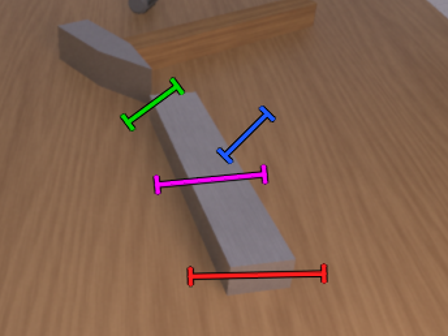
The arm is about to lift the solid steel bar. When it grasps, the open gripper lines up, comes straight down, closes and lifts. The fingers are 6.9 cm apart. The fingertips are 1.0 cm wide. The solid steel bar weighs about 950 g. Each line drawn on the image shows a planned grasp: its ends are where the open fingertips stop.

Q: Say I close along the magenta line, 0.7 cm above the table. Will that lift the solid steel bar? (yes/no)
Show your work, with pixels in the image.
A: Open fingertips: (157, 184) and (264, 174)
Way in: clear.
The fingers overlap it by 1.2 cm from their tips.
Width at the pads: 3.3 cm
Once gripped, the pads press on it head-on.
Weight: about 950 g
Center of mass: (208, 175), 0.1 cm horizontally from the middle of where it's gripped
The pads can hold that.
Answer: yes
